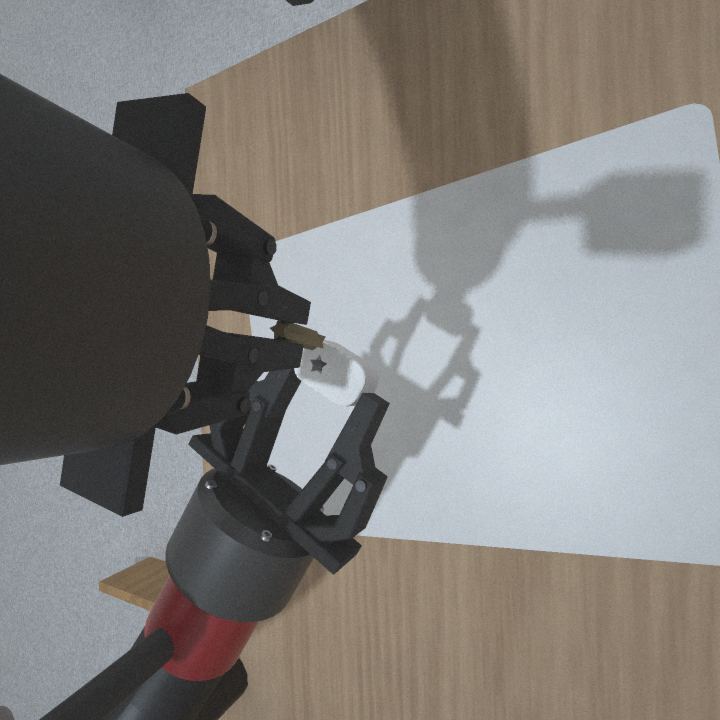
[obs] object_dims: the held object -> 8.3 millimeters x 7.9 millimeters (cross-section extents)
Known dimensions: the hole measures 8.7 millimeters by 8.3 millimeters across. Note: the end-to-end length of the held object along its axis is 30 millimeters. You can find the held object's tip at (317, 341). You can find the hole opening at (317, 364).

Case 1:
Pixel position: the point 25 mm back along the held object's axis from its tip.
(286, 331)
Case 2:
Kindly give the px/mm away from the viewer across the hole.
2.0
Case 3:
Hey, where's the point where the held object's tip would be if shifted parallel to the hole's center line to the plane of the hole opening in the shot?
(322, 342)
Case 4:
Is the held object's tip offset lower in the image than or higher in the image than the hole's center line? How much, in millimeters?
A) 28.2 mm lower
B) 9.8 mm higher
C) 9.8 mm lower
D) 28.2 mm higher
B
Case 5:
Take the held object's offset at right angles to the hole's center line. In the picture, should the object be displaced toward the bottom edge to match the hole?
Yes
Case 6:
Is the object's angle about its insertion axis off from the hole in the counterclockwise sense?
Yes.
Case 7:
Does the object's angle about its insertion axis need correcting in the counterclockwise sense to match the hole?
No.
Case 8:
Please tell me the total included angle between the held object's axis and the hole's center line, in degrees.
3°
